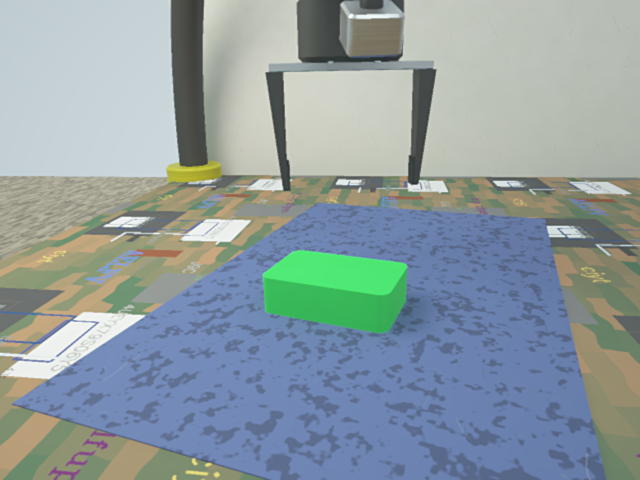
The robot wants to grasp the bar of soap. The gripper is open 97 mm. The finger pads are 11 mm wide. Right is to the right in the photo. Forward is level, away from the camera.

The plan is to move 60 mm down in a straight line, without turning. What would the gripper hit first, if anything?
Nothing
